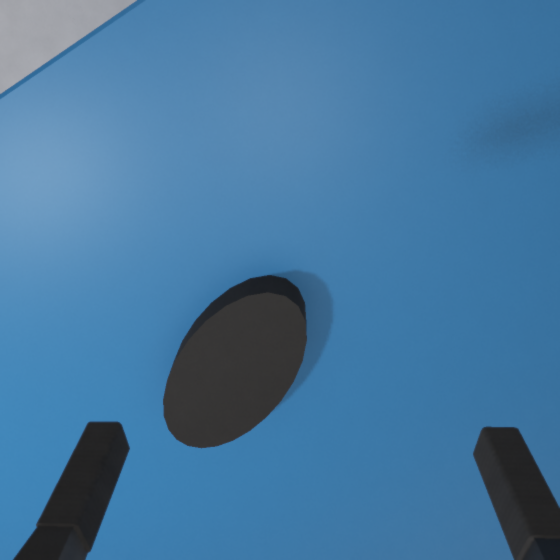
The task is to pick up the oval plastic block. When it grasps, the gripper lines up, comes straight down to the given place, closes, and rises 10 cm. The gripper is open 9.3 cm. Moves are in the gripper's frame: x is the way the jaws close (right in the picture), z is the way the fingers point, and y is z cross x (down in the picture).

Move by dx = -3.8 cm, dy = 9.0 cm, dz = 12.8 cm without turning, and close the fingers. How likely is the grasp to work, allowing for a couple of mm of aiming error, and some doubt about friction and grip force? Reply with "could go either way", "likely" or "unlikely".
likely

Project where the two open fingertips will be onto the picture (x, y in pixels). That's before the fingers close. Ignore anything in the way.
[165, 355] and [311, 356]
